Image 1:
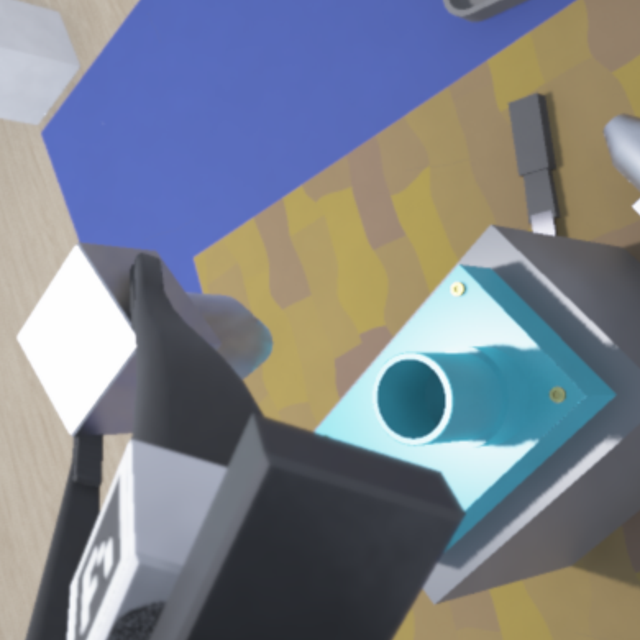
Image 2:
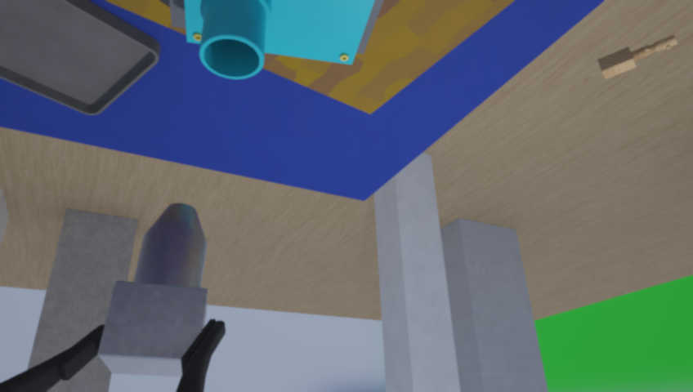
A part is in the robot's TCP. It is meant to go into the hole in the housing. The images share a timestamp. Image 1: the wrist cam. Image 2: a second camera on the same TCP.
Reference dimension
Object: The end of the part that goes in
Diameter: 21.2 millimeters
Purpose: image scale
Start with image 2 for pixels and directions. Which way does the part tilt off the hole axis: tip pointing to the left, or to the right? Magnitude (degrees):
Right, 3°
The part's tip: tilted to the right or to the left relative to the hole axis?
Right
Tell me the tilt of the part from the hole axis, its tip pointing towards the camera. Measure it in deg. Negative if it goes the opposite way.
-2
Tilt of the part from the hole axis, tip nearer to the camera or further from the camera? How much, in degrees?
Further, 2°
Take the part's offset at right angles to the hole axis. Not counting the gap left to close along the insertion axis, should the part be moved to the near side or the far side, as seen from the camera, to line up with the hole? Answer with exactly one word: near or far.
near
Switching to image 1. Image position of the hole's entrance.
[410, 398]
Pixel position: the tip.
[255, 343]
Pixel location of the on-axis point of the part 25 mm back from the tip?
[181, 341]
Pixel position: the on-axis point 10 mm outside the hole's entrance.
[388, 399]
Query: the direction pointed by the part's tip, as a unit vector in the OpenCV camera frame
[0.74, 0.04, 0.67]
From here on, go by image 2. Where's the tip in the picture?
[182, 209]
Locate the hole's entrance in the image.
[231, 58]
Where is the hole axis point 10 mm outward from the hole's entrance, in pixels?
[230, 78]
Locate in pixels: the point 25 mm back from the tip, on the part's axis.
[169, 275]
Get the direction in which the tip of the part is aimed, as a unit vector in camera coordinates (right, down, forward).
[0.00, -0.87, 0.50]
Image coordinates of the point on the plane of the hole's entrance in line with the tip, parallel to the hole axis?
[200, 67]
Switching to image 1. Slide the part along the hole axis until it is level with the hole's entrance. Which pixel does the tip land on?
[420, 346]
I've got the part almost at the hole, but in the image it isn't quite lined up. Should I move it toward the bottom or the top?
bottom
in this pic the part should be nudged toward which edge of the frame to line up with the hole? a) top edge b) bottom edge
b
